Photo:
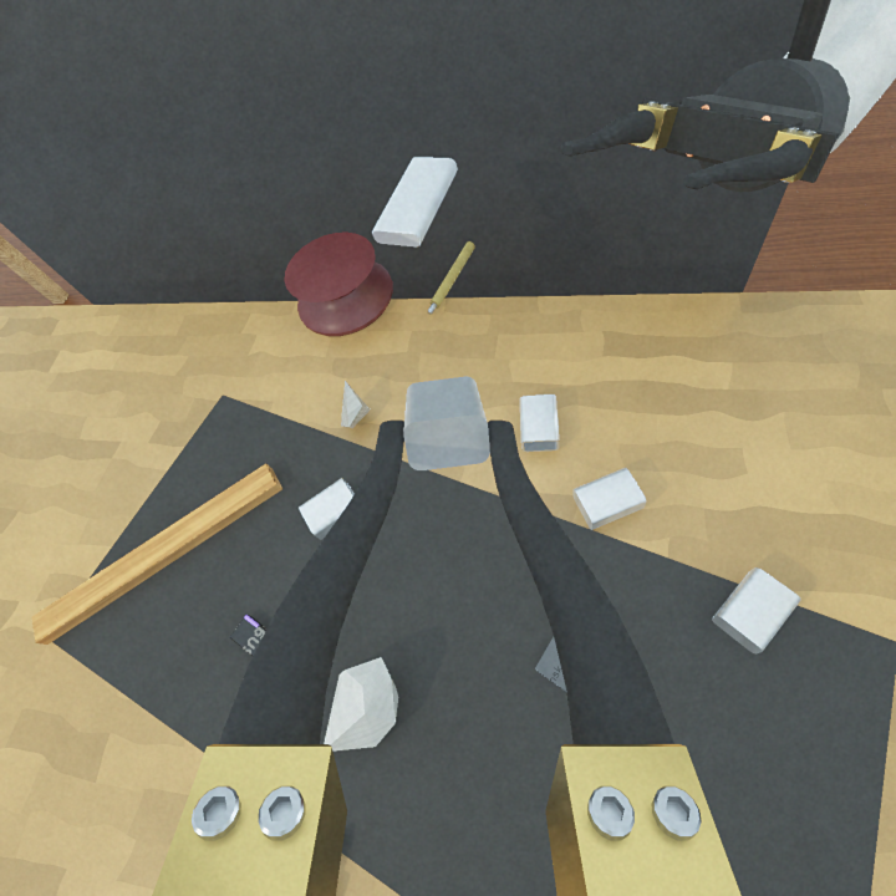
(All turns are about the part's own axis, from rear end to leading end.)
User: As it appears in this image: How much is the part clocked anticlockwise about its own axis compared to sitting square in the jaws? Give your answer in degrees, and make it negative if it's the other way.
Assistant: 7

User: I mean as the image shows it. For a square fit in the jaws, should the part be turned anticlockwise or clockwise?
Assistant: Clockwise

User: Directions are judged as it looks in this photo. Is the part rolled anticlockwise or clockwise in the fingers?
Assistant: Anticlockwise

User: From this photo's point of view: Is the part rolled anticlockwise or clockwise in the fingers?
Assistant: Anticlockwise
